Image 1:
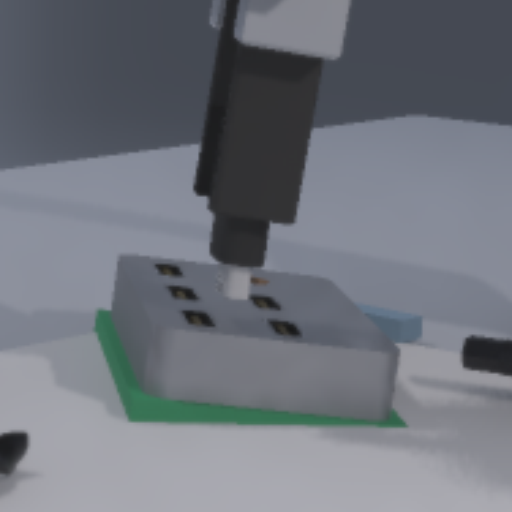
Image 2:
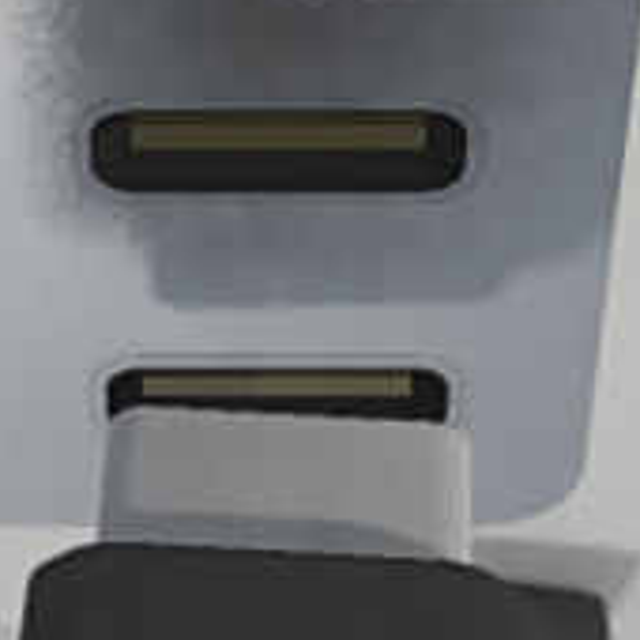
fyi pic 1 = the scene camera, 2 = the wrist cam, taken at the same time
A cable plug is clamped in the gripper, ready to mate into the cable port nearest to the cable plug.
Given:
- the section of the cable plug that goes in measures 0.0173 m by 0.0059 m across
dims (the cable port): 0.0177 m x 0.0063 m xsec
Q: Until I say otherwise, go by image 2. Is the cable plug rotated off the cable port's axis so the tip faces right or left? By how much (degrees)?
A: 3 degrees right

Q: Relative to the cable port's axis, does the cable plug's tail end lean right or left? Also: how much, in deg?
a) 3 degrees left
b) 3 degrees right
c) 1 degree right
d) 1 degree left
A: a

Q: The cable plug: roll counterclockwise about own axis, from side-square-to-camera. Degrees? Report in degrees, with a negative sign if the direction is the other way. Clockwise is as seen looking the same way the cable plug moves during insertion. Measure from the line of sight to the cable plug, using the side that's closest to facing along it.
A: 1

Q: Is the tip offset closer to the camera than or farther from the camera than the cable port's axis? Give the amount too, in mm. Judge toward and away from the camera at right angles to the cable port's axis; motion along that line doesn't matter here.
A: 6.8 mm closer

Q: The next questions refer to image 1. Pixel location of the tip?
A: [231, 294]

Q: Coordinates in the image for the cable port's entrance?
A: [198, 318]

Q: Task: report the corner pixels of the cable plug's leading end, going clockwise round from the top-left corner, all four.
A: [213, 288], [238, 291], [249, 300], [224, 298]

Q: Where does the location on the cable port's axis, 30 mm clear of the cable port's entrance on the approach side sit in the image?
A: [216, 192]

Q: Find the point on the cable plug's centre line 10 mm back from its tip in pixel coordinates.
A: [237, 252]

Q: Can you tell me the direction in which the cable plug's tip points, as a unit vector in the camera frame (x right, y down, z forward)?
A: [-0.14, 0.99, 0.08]

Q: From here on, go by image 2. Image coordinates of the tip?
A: [288, 446]

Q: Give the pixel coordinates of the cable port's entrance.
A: [277, 400]

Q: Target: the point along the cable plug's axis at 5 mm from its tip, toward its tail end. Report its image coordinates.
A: [283, 547]

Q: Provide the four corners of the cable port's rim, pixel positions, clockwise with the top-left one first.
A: [102, 365], [451, 365], [446, 434], [107, 434]

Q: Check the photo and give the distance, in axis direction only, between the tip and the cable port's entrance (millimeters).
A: 6.6

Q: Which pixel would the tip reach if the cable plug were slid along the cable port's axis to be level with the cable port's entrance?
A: [287, 322]

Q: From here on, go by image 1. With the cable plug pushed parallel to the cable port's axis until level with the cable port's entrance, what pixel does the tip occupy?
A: [227, 322]

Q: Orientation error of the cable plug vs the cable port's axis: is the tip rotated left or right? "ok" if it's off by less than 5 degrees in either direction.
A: ok
